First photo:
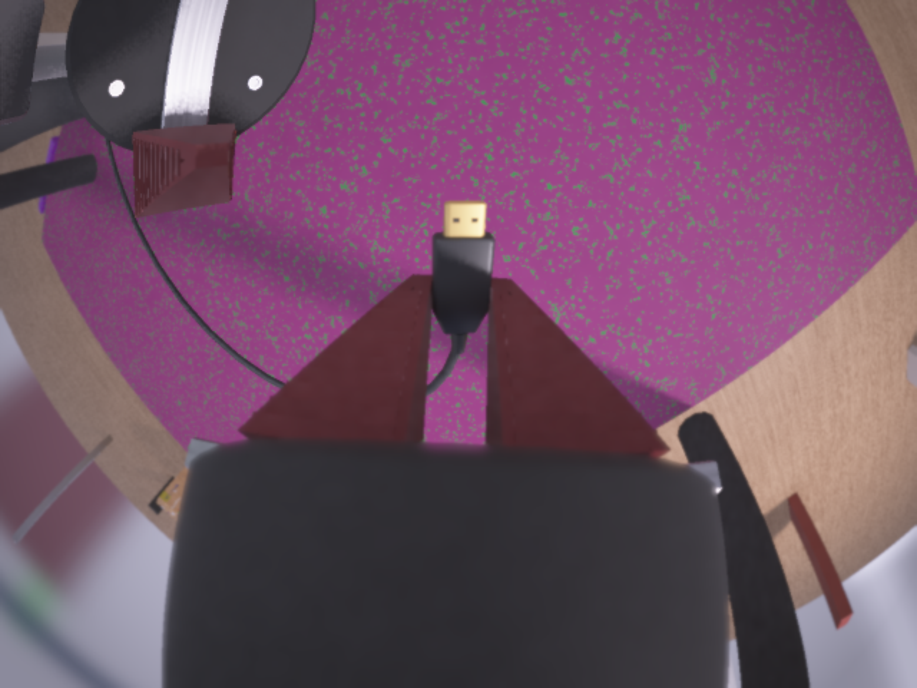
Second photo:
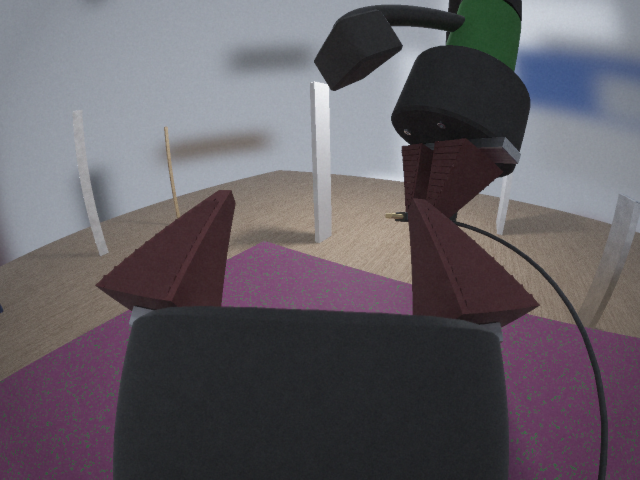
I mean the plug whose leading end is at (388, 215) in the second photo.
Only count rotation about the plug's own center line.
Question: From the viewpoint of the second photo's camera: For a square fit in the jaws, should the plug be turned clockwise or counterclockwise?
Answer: clockwise
